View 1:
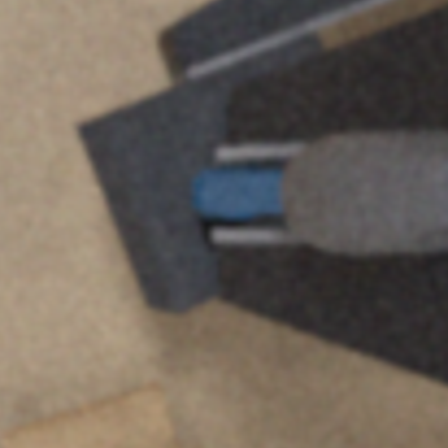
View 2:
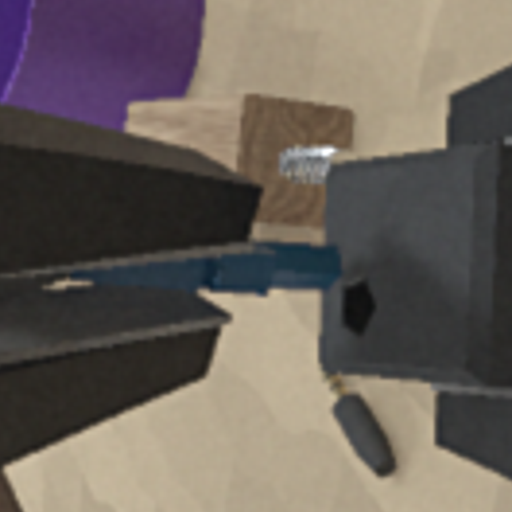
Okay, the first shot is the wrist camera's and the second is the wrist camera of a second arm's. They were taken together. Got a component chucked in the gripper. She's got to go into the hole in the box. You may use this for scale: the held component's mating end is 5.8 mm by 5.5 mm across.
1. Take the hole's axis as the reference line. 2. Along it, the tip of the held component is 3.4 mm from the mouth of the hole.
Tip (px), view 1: (213, 192)
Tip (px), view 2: (330, 265)
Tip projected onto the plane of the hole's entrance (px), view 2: (353, 267)
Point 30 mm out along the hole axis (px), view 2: (126, 293)
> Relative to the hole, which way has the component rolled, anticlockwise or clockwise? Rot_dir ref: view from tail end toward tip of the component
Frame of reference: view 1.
Clockwise
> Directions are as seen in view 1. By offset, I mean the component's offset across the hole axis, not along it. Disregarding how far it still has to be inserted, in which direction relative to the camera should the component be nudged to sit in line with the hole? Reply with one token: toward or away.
away
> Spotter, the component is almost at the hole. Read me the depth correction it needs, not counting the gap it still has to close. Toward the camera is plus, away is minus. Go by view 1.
-2.5 mm
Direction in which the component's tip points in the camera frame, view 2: [0.80, 0.04, 0.60]
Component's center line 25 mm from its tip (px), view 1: (286, 192)
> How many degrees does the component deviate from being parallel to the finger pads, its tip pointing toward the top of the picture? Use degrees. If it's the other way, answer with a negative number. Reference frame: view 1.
+2
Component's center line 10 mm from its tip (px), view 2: (256, 261)
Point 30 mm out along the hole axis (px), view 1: (322, 222)
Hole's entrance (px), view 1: (224, 224)
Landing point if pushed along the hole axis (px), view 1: (204, 193)
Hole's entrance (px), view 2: (356, 306)
